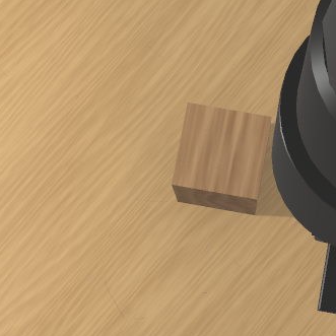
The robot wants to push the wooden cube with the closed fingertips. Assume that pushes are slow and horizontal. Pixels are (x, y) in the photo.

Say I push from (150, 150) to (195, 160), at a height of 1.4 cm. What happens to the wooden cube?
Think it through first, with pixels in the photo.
In the photo, it goes mostly right.
The center of mass is at (222, 161).
The push's line passes through the center of mass.
Pushing right, through the center of mass, slides it with almost no turn.
Answer: It slides along with almost no turn.
